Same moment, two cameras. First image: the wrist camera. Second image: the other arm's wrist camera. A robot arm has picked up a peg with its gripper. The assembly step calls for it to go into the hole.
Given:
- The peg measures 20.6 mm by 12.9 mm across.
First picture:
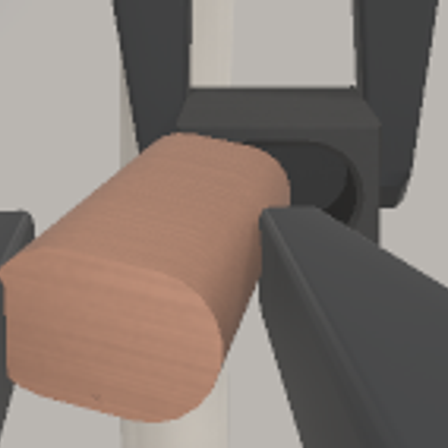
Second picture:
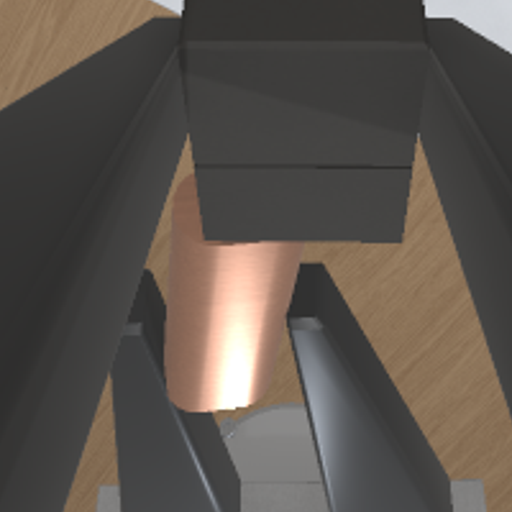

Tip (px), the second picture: [243, 202]
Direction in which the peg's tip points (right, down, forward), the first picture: [0.23, -0.12, 0.97]
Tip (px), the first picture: [212, 187]

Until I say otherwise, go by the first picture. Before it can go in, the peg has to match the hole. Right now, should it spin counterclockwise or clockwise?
counterclockwise

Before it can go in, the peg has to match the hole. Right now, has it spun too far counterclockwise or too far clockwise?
clockwise
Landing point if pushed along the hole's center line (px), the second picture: [242, 192]
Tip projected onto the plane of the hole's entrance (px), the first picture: [213, 183]
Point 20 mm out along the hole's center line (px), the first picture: [281, 234]

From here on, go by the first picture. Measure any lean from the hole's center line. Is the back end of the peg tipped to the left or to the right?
left

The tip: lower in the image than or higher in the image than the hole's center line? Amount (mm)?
Higher, 2 mm

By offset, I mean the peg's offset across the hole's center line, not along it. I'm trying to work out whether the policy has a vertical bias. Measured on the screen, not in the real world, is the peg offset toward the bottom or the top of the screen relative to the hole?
Top
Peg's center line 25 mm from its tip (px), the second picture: [230, 286]
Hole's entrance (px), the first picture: [277, 196]

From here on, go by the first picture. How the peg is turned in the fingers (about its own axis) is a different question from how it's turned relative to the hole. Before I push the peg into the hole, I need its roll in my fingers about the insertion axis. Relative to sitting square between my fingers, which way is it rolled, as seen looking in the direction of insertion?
Clockwise
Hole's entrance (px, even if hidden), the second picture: [302, 182]
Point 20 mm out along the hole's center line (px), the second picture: [302, 252]

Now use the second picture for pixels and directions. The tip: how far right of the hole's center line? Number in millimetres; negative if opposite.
-9

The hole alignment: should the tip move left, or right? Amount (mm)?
Right, 9 mm

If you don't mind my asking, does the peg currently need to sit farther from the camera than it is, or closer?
farther

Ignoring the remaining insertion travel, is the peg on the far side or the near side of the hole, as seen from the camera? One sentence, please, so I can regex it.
It is on the near side.
